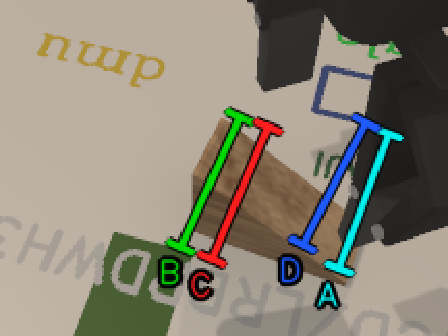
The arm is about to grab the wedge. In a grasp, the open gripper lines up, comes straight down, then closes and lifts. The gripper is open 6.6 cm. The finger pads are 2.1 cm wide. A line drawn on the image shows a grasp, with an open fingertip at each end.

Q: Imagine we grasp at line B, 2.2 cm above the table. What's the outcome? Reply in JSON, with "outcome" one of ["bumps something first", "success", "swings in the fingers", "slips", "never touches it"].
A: {"outcome": "success"}
